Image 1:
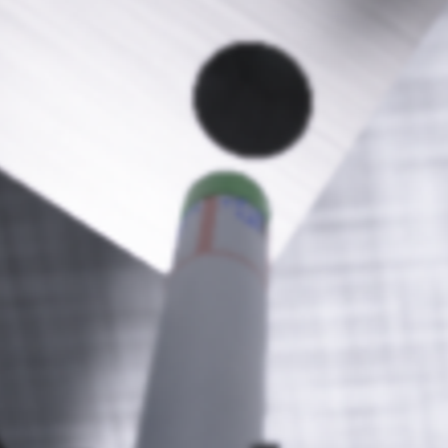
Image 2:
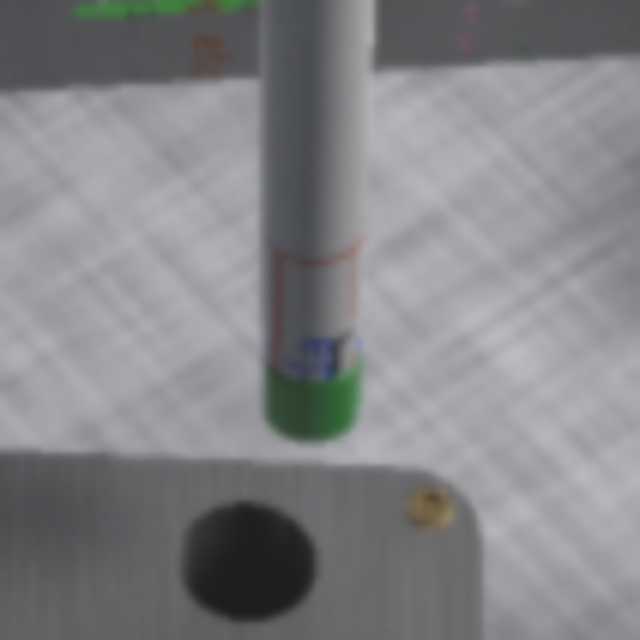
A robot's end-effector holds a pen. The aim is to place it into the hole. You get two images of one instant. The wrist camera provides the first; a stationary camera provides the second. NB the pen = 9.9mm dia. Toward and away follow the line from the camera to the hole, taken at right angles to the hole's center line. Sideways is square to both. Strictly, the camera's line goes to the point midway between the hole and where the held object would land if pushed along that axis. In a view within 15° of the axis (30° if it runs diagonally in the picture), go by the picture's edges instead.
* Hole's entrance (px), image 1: (252, 101)
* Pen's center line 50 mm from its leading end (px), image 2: (316, 49)
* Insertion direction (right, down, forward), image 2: [-0.02, 0.52, 0.85]
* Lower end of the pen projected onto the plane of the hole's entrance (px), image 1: (256, 150)
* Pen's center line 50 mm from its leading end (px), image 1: (204, 404)
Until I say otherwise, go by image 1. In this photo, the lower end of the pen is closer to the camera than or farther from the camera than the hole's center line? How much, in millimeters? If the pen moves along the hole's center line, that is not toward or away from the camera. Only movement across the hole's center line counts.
Farther, 5.1 mm
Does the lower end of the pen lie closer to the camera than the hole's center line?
No
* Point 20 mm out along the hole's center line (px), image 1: (225, 147)
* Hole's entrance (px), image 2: (247, 561)
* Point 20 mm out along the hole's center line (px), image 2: (259, 457)
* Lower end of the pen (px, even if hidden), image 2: (310, 412)
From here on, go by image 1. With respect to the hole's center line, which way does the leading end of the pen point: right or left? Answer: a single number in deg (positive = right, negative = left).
-6
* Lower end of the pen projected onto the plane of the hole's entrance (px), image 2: (293, 534)
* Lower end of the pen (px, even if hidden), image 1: (226, 209)
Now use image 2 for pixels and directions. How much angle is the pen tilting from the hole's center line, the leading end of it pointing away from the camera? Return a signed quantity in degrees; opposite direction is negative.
-6
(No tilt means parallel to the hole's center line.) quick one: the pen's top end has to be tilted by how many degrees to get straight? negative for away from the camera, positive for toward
+6°
